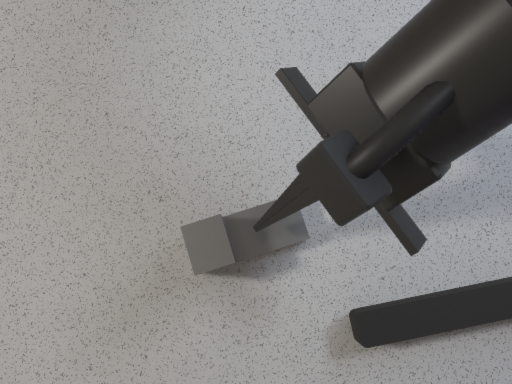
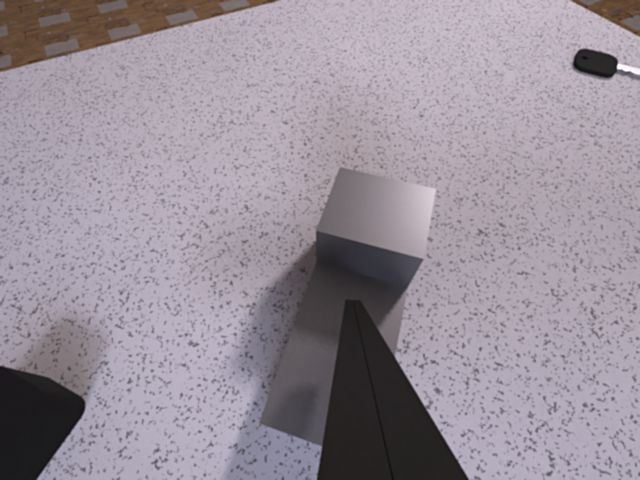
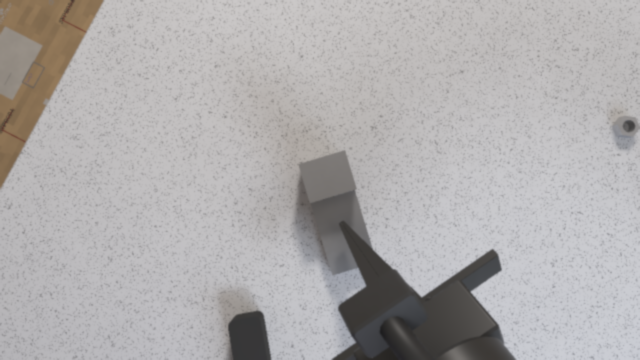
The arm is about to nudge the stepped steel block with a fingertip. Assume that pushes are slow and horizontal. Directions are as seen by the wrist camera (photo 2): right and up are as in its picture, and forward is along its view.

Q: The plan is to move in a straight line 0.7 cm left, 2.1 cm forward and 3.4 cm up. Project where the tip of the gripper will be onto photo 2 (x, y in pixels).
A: (328, 208)

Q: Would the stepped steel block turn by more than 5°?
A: Yes

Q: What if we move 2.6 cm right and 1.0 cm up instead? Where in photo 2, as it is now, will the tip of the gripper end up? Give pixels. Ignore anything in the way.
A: (436, 280)

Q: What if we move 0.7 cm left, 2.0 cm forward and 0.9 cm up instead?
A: (327, 276)

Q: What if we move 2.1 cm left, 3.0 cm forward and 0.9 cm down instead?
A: (291, 318)

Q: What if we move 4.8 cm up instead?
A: (351, 159)

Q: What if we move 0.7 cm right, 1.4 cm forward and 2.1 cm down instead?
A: (368, 363)

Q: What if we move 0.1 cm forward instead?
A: (350, 312)

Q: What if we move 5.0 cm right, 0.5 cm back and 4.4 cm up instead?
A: (521, 170)
